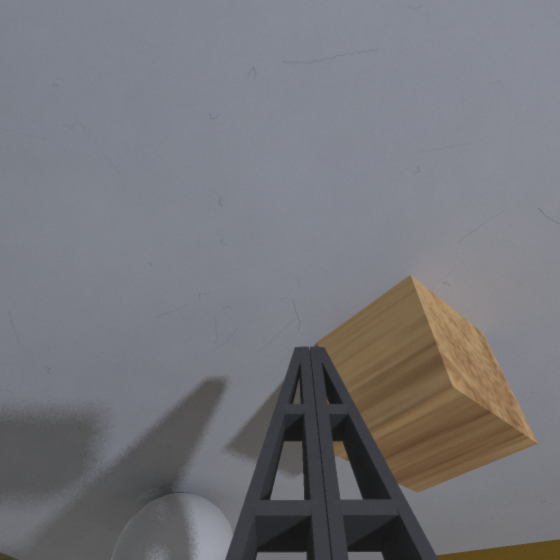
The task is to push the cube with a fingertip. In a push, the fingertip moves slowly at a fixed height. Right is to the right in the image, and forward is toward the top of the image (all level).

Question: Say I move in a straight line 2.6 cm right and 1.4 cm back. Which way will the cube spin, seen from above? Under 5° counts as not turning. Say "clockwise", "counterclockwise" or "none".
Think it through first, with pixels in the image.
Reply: The push goes from (309, 353) to (411, 387).
In the image, it goes mostly right.
The center of mass is at (414, 386). Projected to the push's height, it's at (423, 419).
The push's line passes above the center of mass.
Pushing right, above the center of mass, turns it clockwise.
Answer: clockwise
